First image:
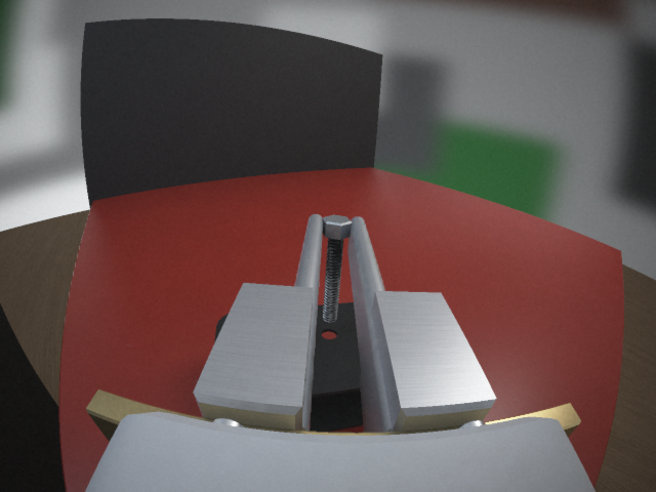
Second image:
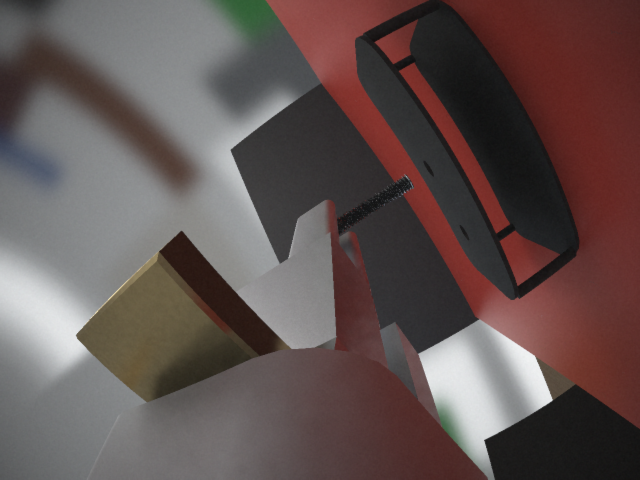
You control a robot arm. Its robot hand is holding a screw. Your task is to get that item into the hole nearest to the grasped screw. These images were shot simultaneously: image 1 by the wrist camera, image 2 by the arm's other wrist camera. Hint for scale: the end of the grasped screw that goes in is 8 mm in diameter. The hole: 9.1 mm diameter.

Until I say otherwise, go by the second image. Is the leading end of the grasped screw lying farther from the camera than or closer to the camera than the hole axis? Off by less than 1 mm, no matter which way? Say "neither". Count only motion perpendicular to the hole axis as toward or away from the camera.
neither
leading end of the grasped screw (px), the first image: x=329, y=318
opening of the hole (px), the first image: x=329, y=334
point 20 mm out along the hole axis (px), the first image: x=331, y=305
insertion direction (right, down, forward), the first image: [-0.06, 0.92, 0.40]
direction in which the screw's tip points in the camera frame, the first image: [-0.06, 0.92, 0.40]
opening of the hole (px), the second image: x=428, y=168
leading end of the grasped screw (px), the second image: x=410, y=181
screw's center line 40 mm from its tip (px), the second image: x=339, y=225
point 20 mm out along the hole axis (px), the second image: x=393, y=190
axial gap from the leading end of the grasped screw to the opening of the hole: 10.9 mm
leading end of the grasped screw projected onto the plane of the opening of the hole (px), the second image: x=428, y=169
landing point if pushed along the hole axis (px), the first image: x=328, y=333
